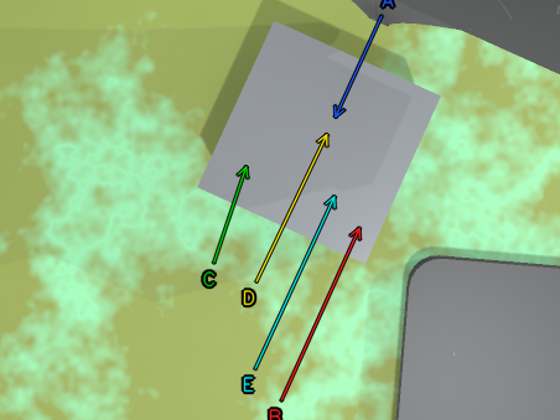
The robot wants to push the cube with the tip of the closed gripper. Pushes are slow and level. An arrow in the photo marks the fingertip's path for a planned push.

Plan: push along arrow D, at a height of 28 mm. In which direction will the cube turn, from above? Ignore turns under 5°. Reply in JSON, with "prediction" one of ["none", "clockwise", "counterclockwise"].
{"prediction": "none"}
